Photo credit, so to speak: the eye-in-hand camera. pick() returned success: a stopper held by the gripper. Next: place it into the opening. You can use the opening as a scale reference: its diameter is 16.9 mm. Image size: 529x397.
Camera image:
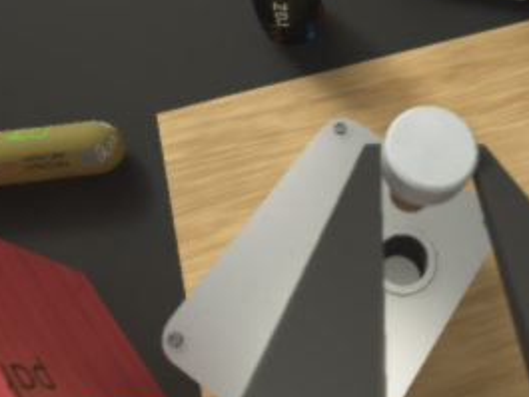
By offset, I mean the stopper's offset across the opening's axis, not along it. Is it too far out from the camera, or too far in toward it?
Too far out from the camera, 15.1 mm.

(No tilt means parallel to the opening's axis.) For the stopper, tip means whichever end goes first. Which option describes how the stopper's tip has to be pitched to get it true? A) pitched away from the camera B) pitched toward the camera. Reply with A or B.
A

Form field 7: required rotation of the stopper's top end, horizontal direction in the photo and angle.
Left, 6°

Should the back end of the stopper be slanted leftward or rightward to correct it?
It should be slanted leftward.
